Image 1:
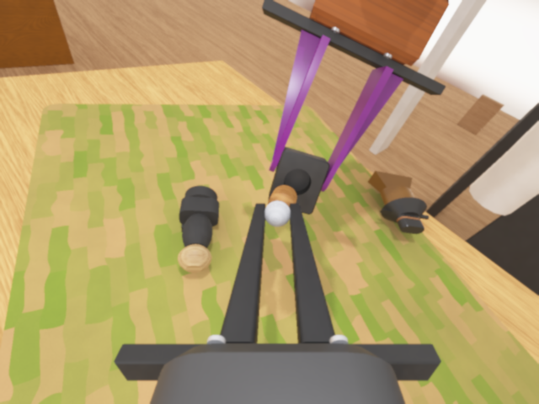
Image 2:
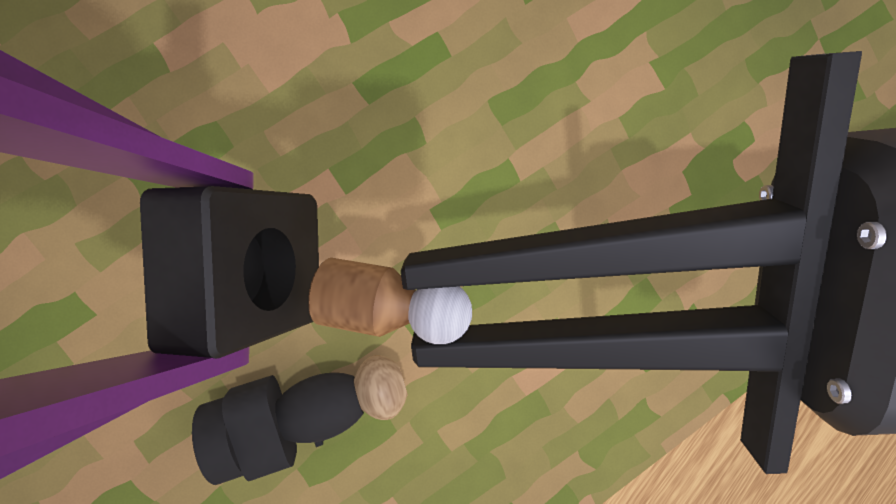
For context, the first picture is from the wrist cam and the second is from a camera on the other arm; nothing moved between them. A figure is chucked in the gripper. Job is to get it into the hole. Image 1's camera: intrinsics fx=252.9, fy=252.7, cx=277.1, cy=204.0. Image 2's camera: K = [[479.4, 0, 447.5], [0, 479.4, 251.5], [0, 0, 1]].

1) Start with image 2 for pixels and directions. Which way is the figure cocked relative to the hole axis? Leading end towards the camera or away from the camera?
towards

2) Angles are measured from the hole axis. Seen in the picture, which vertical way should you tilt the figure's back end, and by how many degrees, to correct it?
Up, 7.7°

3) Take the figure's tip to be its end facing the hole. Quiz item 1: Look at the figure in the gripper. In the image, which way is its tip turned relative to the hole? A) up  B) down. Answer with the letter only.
A

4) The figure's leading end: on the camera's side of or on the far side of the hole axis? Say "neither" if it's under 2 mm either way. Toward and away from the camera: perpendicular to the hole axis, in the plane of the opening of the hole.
far side
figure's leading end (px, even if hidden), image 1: (284,196)
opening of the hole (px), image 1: (297,182)
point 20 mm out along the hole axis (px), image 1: (299,190)
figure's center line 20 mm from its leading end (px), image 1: (280,207)
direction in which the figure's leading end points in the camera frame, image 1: [0.16, -0.36, 0.92]
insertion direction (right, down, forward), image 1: [0.01, -0.35, 0.94]
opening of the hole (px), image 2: (271,269)
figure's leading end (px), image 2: (324,290)
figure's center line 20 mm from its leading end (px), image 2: (400,304)
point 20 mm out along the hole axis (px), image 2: (349,270)
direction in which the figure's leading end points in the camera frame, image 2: [-0.97, -0.15, 0.21]
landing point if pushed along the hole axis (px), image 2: (298,289)
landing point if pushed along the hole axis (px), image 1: (284,193)
